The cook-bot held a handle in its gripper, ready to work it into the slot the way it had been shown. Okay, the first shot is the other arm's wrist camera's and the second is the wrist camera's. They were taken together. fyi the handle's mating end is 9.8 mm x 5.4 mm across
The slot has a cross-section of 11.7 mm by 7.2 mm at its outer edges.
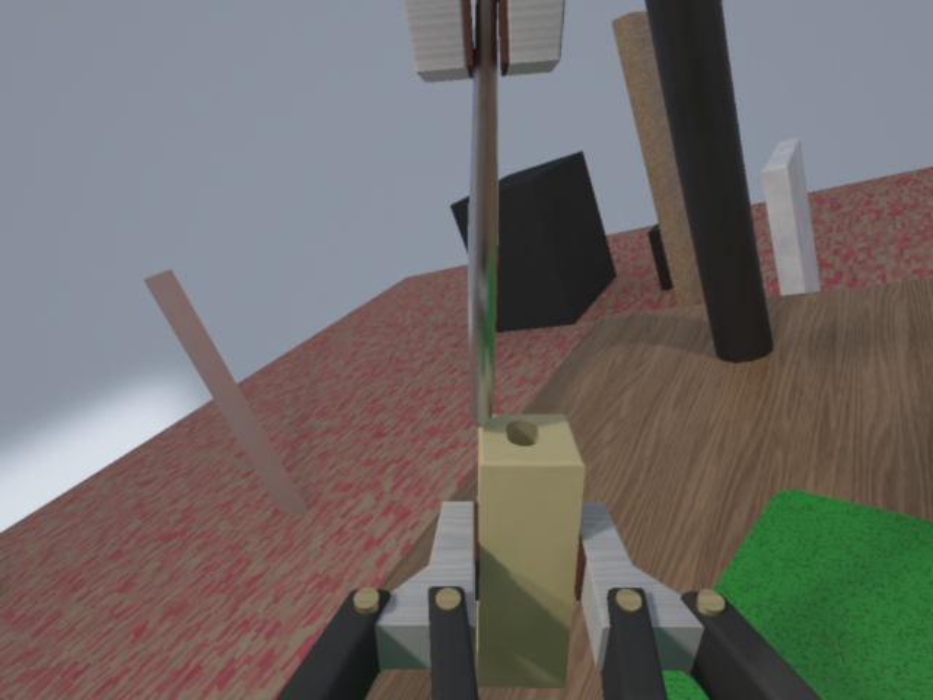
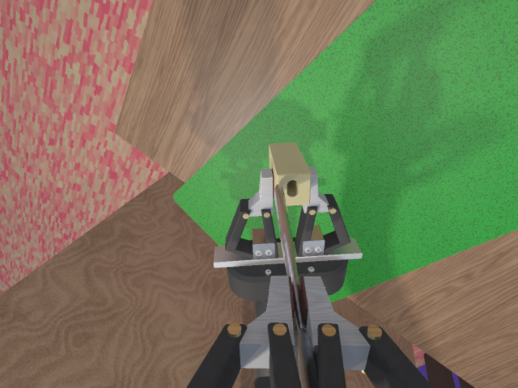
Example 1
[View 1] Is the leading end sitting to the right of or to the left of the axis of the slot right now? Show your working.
Leading end at [480, 419], slot at [522, 432]
Gap along the axis ≈ 2.2 mm
Pushed straight in, it lands at [480, 427]
Its miss has a component of 42.0 px to the left
Scale that way ≈ 4.47 px/mm
Offset = 42.0 / 4.47 = 9.4 mm
So: left
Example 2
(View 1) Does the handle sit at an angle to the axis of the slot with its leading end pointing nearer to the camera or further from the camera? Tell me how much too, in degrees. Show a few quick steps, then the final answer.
If it were straight, the handle would be seen about 63° from end-on
It's seen about 51° from end-on
Its back end leans 63 - 51 = 12° nearer to the camera, so its leading end points further from the camera
So: 12 degrees further
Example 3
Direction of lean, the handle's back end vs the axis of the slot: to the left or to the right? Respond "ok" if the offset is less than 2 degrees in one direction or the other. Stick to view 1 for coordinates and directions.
ok
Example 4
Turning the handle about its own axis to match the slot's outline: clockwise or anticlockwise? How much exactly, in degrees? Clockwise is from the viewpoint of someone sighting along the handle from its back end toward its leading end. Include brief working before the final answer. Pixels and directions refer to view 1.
Across its leading end, its midline runs from [473, 418] to [488, 419]
Matched to the slot, that would run from [473, 419] to [488, 419]
So it's rolled about 2° clockwise
So: 2 degrees anticlockwise
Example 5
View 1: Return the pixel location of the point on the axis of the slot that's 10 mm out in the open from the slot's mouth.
[524, 391]
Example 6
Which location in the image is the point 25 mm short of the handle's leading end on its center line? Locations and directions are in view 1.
[482, 321]
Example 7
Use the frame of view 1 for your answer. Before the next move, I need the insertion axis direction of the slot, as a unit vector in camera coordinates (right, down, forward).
[0.00, 0.94, 0.34]
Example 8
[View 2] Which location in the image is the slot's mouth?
[292, 188]
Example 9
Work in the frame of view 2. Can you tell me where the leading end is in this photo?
[278, 187]
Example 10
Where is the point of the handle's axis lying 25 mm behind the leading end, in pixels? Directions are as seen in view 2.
[282, 216]
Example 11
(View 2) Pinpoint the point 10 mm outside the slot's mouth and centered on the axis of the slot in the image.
[295, 196]
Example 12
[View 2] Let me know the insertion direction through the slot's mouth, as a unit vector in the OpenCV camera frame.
[-0.05, -0.45, 0.89]
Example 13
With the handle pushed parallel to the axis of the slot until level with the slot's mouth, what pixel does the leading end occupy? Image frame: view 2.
[277, 186]
